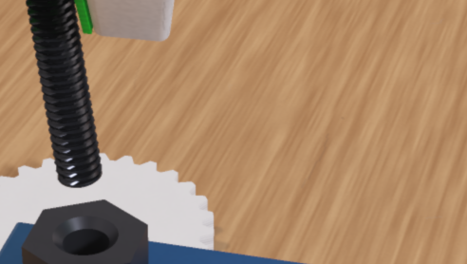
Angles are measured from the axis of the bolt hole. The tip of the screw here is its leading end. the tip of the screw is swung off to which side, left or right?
right
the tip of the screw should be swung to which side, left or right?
left
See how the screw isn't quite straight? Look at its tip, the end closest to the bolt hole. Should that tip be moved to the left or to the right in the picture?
Left
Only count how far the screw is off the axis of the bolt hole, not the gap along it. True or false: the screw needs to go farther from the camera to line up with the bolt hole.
False
